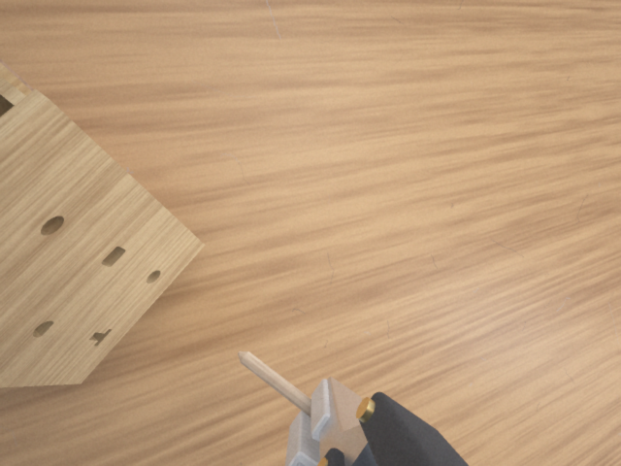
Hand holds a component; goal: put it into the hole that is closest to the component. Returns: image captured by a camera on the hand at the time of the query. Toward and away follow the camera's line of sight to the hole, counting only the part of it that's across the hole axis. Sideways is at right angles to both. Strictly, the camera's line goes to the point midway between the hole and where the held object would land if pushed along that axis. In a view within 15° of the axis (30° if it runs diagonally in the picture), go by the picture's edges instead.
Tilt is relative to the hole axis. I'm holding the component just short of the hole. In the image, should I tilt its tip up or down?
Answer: Up

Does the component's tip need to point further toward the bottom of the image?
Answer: No

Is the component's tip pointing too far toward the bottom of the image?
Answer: Yes

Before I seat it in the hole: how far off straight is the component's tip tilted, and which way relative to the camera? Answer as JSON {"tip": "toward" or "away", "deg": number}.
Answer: {"tip": "toward", "deg": 3}

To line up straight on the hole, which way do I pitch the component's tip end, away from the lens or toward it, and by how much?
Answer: Away from the lens, 3°

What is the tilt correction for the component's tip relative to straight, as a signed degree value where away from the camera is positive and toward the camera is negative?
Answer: +3°
